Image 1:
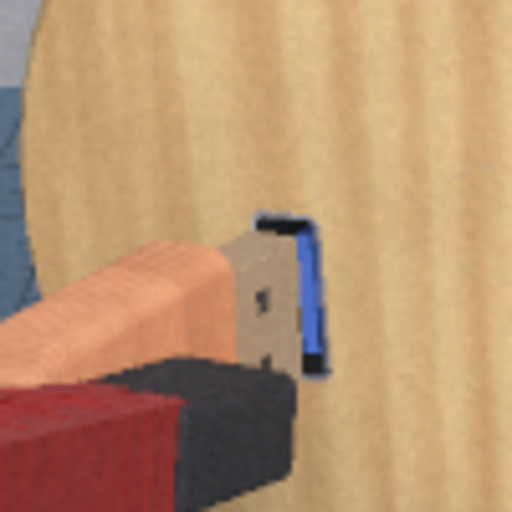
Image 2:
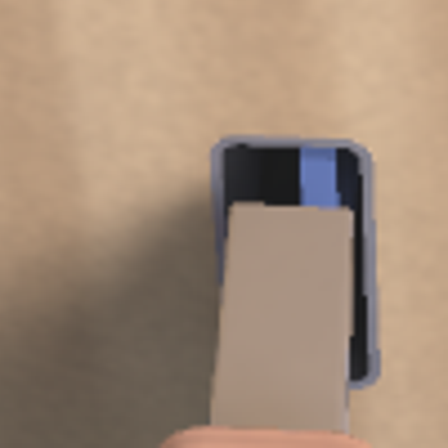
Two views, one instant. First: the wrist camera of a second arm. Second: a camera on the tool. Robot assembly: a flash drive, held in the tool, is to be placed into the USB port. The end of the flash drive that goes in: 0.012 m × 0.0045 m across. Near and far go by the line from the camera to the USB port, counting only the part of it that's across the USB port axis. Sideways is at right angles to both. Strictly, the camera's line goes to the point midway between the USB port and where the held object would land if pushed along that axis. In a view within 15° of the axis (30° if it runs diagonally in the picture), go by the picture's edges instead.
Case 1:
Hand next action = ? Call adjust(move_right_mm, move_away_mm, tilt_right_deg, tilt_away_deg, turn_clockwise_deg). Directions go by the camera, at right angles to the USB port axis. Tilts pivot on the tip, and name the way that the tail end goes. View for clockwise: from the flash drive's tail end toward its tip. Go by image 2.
adjust(0.0, 0.0, -2, 1, -3)
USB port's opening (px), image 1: [291, 297]
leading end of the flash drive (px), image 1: [275, 307]
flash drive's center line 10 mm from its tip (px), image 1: [209, 349]
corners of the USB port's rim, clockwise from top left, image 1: [256, 215], [314, 221], [327, 377], [269, 370]
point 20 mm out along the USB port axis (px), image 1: [147, 386]
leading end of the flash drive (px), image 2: [291, 316]
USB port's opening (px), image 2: [296, 265]
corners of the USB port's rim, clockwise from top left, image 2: [220, 142], [360, 147], [369, 381], [236, 376]
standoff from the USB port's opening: 2 mm
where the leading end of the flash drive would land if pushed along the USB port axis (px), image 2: [296, 265]
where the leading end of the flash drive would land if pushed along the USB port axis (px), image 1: [291, 297]
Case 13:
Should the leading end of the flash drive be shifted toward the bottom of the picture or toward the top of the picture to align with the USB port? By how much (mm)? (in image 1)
0 mm
